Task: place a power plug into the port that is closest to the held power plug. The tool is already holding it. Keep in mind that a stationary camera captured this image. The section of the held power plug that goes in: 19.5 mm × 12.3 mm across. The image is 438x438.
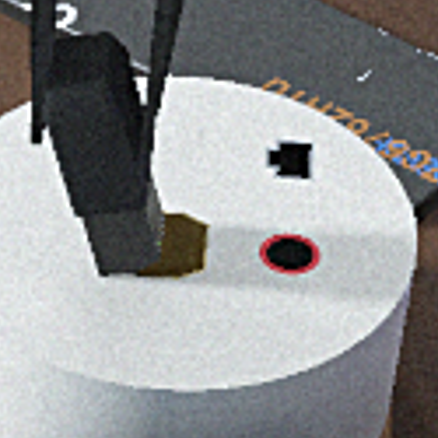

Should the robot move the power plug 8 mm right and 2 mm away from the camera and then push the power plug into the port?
No. Swing the power plug's rear end 16° right, pivoting on its tip. Then make that move, and slide it straight in.
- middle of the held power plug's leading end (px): (133, 242)
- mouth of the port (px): (173, 245)
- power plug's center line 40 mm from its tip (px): (90, 97)
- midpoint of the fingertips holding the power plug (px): (91, 142)
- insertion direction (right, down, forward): [-0.22, 0.79, 0.57]
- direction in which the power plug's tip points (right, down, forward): [0.04, 0.78, 0.62]
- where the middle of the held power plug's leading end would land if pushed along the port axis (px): (132, 248)
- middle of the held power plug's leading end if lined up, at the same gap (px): (174, 238)
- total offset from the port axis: 9 mm
